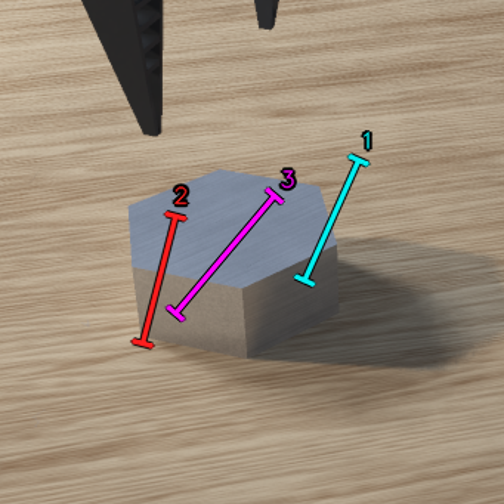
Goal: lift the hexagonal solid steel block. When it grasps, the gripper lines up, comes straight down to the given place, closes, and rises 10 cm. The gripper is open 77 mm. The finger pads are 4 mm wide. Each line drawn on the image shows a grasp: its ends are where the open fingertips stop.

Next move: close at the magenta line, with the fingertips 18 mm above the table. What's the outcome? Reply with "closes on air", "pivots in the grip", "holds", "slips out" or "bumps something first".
holds
